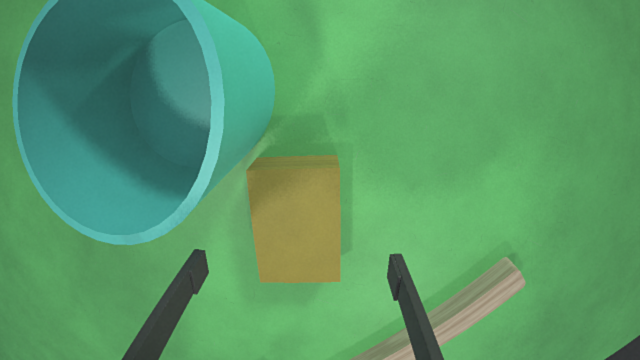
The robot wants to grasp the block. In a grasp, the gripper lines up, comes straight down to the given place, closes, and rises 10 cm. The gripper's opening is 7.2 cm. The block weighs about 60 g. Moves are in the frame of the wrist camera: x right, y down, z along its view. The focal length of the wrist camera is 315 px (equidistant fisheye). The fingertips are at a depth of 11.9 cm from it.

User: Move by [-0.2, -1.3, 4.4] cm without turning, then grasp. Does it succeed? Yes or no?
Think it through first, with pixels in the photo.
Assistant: Open fingertips: [230, 217] and [367, 219]
Their height above the table: 1.3 cm
Way in: clear.
The fingers overlap it by 1.2 cm from their tips.
Width at the pads: 4.2 cm
Once gripped, the pads press on it head-on.
Weight: about 60 g
Center of mass: [298, 220], 0.1 cm horizontally from the middle of where it's gripped
The pads can hold that.
Answer: Yes

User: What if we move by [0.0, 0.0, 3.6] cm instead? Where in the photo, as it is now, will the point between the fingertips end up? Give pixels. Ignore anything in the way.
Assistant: [301, 246]

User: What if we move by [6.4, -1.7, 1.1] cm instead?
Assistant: [445, 217]

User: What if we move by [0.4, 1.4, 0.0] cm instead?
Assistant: [305, 298]

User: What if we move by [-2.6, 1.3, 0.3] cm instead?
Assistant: [233, 291]

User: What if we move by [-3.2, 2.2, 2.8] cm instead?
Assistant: [236, 291]

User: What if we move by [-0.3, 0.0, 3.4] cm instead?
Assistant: [295, 247]
